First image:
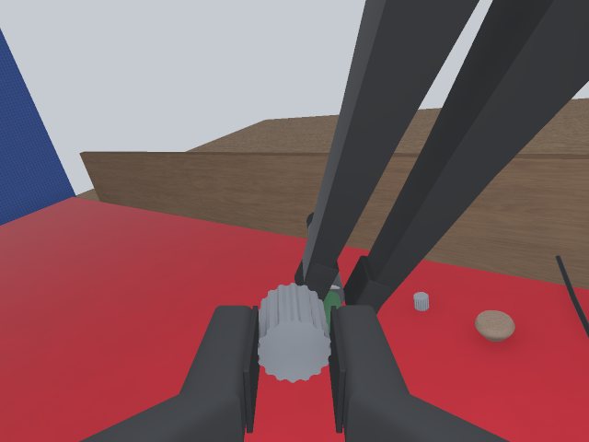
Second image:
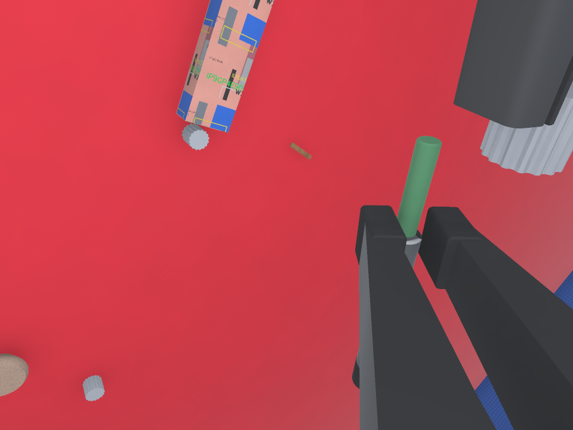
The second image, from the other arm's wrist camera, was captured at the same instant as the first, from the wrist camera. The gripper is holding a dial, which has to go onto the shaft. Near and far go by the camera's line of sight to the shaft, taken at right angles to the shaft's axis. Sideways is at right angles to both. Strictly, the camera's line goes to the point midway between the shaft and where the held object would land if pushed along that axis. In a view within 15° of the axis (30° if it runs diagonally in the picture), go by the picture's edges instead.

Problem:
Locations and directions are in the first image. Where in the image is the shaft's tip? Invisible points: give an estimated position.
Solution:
(340, 354)
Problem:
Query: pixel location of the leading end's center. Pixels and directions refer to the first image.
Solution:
(291, 311)
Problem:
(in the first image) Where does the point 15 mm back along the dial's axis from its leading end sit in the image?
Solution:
(294, 348)
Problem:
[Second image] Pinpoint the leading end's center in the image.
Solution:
(520, 156)
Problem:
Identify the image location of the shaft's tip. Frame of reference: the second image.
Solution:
(429, 139)
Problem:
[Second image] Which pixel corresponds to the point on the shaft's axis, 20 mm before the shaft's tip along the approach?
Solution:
(452, 54)
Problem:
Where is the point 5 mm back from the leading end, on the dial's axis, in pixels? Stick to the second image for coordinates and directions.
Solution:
(529, 136)
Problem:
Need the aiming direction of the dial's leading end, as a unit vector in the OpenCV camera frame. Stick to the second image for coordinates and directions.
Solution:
[-0.03, 0.81, 0.58]
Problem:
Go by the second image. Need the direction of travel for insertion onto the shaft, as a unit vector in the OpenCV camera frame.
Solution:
[-0.05, 0.83, 0.55]
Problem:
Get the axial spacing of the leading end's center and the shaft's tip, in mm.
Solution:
0.5 mm
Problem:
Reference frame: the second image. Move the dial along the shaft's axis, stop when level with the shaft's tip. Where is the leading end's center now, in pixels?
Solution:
(519, 158)
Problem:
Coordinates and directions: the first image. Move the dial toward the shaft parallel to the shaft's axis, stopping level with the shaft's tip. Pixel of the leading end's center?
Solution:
(291, 310)
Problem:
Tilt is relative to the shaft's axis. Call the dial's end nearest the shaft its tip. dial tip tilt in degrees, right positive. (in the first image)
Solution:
-2
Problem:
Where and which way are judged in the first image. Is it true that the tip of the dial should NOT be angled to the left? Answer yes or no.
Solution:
yes
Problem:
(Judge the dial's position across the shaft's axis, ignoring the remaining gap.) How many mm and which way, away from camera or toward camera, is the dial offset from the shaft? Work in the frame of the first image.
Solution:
16.2 mm toward the camera.
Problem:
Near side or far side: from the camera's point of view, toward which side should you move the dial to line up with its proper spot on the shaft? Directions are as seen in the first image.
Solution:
Far side
